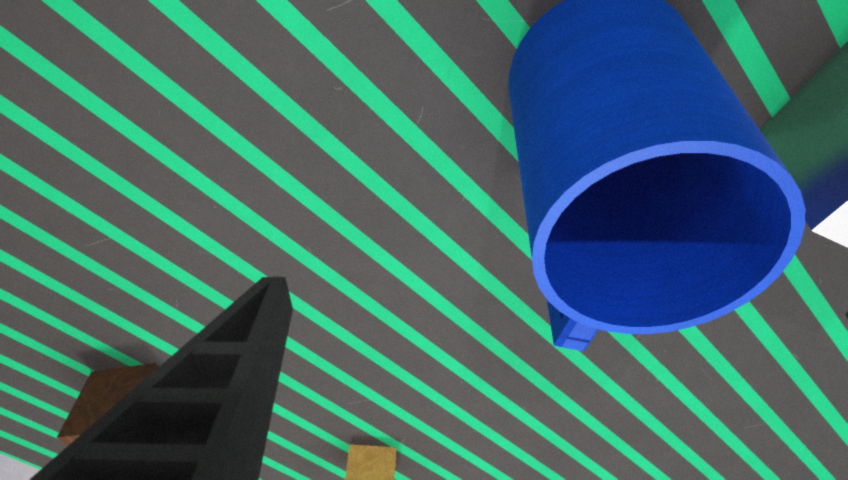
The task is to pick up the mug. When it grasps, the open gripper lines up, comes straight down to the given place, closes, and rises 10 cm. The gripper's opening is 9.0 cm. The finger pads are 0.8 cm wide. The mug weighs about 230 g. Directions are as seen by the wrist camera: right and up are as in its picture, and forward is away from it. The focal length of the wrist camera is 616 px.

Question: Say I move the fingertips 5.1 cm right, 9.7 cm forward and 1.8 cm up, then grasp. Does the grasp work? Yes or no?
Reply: Yes

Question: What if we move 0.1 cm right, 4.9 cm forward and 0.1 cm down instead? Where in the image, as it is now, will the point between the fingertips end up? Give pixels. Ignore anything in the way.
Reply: (524, 280)

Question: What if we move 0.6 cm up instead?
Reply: (567, 258)

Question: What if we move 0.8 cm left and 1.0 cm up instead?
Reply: (516, 233)

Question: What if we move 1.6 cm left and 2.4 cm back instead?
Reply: (480, 313)

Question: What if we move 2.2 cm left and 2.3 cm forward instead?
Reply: (430, 285)

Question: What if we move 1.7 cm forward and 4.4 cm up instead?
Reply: (546, 53)
